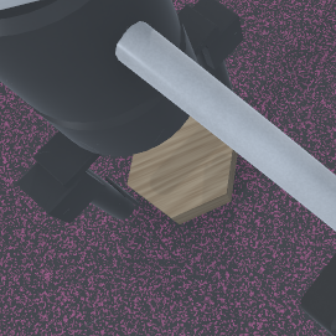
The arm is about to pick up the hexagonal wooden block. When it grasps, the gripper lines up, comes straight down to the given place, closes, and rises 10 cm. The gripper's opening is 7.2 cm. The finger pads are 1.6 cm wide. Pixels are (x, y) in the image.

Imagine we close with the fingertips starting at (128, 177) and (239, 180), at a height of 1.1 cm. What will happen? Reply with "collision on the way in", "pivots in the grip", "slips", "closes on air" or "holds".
holds
